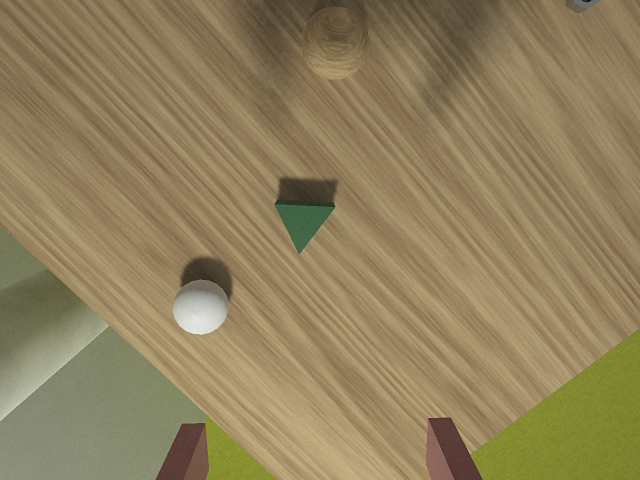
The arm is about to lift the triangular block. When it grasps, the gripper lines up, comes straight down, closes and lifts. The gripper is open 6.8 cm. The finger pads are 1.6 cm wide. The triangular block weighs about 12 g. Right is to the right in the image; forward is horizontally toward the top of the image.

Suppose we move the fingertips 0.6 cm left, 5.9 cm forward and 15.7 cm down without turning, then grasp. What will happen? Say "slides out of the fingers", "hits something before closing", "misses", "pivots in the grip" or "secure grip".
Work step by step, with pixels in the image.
Open fingertips: (252, 197) and (357, 195)
Their height above the table: 0.6 cm
Way in: clear.
The fingers overlap it by 1.7 cm from their tips.
Width at the pads: 3.6 cm
Once gripped, the pads press on it head-on.
Weight: about 12 g
Center of mass: (303, 219), 1.0 cm horizontally from the middle of where it's gripped
The pads can hold that.
Answer: secure grip
